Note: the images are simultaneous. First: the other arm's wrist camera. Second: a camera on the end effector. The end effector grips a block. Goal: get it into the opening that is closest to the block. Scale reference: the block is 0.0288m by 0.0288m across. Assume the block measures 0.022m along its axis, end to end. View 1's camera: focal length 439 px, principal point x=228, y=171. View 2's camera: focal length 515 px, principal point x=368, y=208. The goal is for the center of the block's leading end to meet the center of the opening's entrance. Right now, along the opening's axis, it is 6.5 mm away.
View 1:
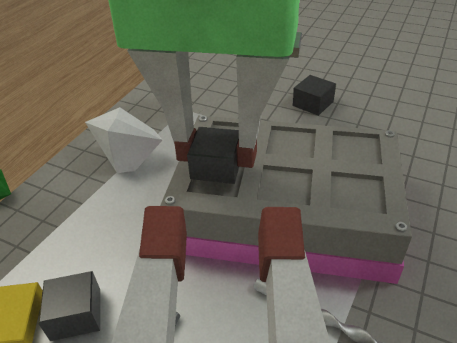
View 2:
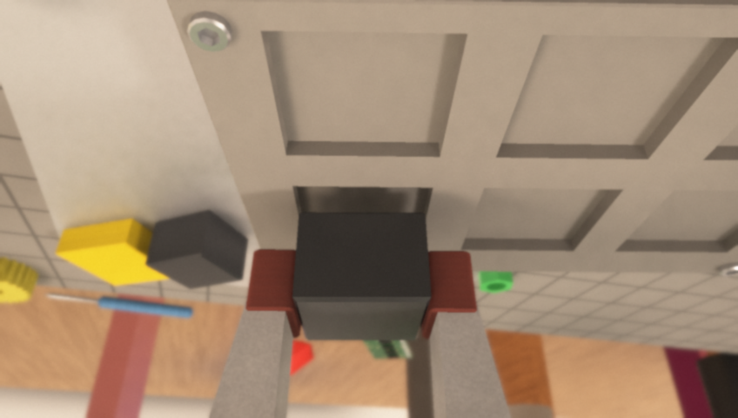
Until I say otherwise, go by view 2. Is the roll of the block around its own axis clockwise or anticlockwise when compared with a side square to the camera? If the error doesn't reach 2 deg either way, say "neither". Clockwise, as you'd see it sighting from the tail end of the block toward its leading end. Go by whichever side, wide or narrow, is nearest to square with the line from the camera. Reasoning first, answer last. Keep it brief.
Across its leading end, its midline runs from x=308, y=239 to x=415, y=239
Square to the camera, that would run from x=308, y=239 to x=415, y=239
So it's rolled about 0°
=> neither

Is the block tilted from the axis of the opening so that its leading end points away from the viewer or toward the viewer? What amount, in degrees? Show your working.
Leading end at x=362, y=239
20 mm back along its center line: x=361, y=316
If it were straight, that would be at x=361, y=316
The difference has a component of 0.1 px toward the viewer
At about 1.42 px/mm, that's 0.1 / 1.42 = 0.1 mm
Its tail end leans asin(0.1 / 20) = 0° that way
=> 0 deg

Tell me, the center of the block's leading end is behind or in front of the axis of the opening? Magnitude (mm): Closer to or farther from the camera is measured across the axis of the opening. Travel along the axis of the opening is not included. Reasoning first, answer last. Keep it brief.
View 2: leading end at x=362, y=239, opening at x=362, y=221
View 1: leading end at x=217, y=167, opening at x=217, y=177
Let g be the gap along the axis, d the offset away from view 2's camera, and s the offset to the right in view 2
s ≈ -0.1 mm
In view 2 it looks 4.7 mm out along the axis: 0.87 g + 0.49 d = 4.7
In view 1 it looks 6.2 mm out along the axis: 0.73 g - 0.65 d - 0.18 s = 6.2
Solving: g = 6.6 mm, d = -2.1 mm
=> In front, 2.1 mm

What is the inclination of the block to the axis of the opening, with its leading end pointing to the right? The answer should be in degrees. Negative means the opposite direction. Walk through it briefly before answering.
Leading end at x=362, y=239
20 mm back along its center line: x=361, y=316
If it were straight, that would be at x=361, y=316
The difference has a component of 0.6 px to the right
At about 4.31 px/mm, that's 0.6 / 4.31 = 0.1 mm
Its tail end leans asin(0.1 / 20) = 0° that way
=> 0
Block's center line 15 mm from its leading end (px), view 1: x=215, y=149
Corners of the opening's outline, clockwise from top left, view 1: x=198, y=158, x=245, y=163, x=237, y=197, x=186, y=191
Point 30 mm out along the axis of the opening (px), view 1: x=214, y=141
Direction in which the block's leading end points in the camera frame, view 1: [0.03, 0.74, 0.67]
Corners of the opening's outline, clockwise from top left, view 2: x=292, y=186, x=433, y=187, x=419, y=249, x=305, y=248
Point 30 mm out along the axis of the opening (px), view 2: x=361, y=333
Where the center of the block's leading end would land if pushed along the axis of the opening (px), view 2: x=362, y=217
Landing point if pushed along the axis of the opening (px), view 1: x=217, y=174

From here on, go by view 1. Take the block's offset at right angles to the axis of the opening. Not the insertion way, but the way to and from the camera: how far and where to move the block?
2.0 mm closer to the camera

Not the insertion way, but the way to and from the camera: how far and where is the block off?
2.0 mm too far from the camera
